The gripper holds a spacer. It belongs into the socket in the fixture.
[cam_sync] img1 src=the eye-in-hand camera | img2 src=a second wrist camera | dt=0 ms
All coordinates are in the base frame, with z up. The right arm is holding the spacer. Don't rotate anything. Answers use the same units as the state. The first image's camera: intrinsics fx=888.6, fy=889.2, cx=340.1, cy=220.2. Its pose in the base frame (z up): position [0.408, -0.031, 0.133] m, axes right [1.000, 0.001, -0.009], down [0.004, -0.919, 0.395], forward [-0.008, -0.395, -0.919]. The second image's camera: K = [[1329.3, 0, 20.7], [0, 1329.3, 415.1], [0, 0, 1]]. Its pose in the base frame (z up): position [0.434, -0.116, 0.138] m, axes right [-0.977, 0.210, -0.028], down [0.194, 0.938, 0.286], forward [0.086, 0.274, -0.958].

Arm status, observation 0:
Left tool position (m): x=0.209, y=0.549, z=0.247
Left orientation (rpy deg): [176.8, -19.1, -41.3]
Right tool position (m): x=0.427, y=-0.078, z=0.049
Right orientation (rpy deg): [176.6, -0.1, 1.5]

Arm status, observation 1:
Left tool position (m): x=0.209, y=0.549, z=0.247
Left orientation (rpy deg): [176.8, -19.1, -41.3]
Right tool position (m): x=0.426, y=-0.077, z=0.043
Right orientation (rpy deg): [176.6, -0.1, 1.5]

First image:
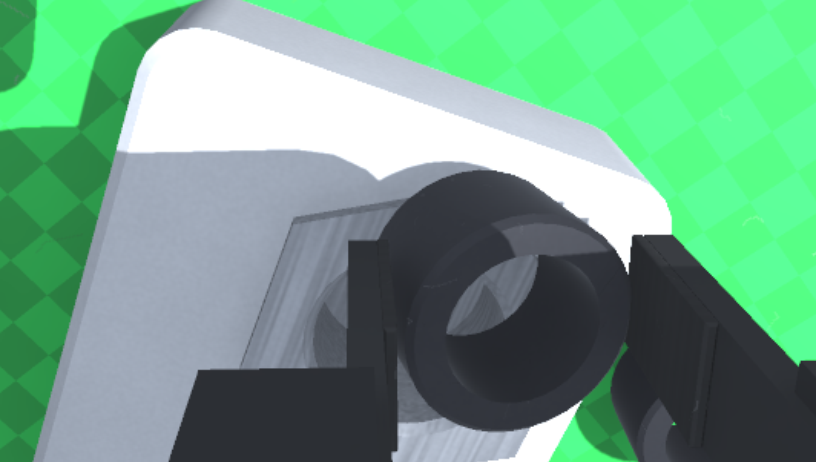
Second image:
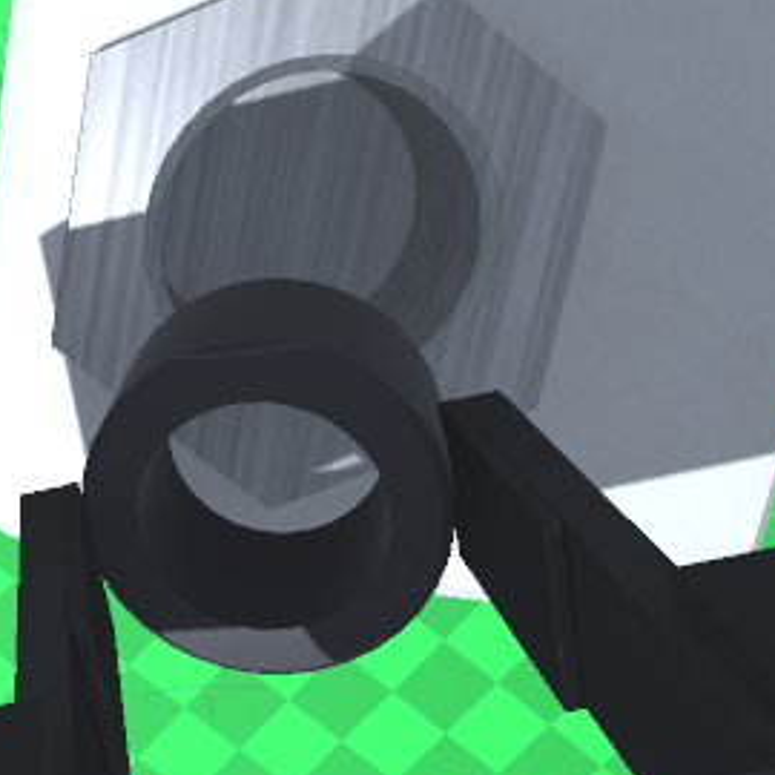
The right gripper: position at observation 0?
x=0.427, y=-0.078, z=0.049
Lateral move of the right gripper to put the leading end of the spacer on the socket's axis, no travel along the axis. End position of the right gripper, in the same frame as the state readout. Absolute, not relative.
x=0.419, y=-0.091, z=0.043
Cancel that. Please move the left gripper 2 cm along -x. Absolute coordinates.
x=0.189, y=0.549, z=0.247
